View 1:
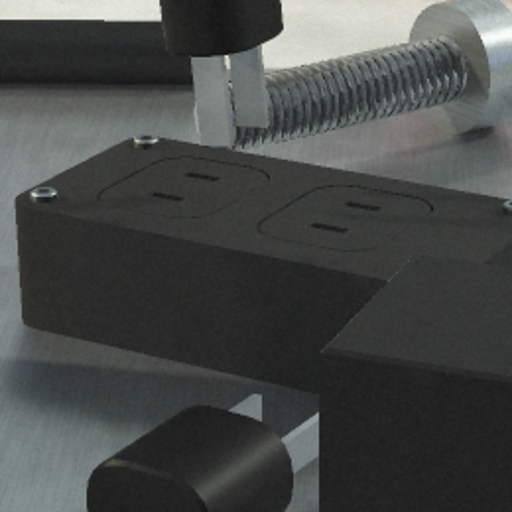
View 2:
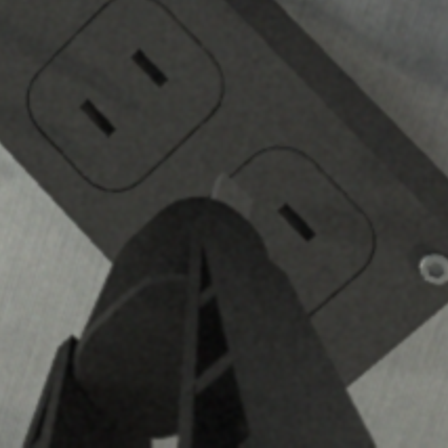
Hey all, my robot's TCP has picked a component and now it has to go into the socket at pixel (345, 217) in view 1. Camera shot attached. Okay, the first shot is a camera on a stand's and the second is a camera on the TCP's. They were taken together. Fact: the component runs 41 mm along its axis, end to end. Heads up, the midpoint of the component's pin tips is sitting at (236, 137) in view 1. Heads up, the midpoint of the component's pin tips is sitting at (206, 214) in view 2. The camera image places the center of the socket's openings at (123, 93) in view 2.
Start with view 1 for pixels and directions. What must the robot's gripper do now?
Tilt the component's tail end 6° right and 3° to the near side, pivoting on its tip. Move the component 2.0 cm right and 1.0 cm to the near side. Then push it straight in.
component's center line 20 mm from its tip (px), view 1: (223, 29)
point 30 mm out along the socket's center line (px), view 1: (347, 55)
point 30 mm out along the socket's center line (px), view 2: (65, 147)
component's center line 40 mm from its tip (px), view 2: (163, 354)
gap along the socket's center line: 1.2 cm
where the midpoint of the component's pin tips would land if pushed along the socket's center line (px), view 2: (221, 188)
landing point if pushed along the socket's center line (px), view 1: (236, 198)
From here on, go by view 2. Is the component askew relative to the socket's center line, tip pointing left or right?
left
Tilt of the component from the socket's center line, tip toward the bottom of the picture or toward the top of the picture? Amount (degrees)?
up, 4°
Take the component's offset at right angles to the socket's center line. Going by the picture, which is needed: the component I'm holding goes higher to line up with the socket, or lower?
higher
